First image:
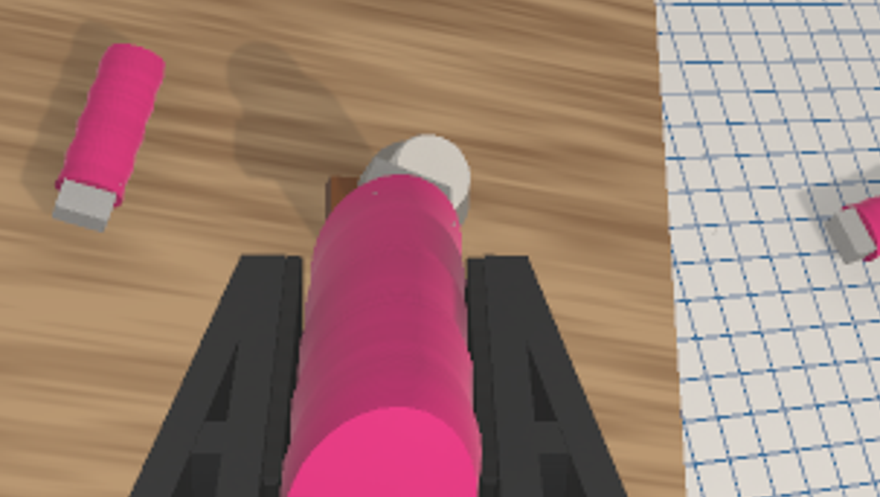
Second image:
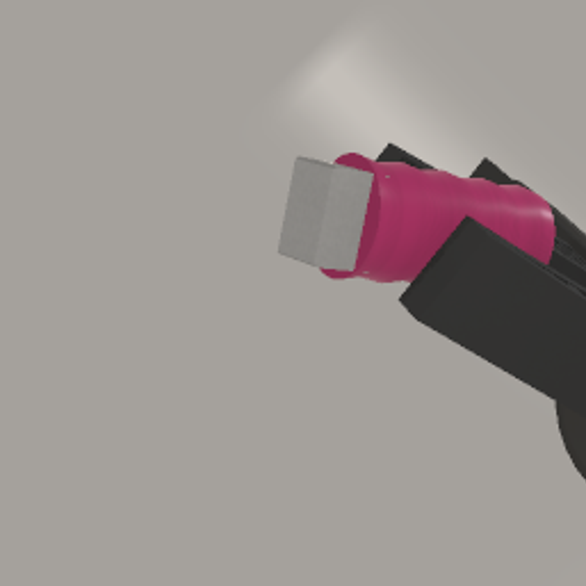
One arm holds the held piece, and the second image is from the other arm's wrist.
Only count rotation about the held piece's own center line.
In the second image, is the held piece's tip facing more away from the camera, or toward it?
toward

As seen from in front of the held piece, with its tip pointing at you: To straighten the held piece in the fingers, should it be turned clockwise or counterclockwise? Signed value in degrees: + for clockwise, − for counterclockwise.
22

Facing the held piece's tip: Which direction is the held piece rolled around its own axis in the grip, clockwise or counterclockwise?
counterclockwise

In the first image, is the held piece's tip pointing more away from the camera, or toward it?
away

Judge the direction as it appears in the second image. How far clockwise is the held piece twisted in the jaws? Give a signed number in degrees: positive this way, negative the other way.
-22

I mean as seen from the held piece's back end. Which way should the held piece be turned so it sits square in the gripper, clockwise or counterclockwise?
counterclockwise
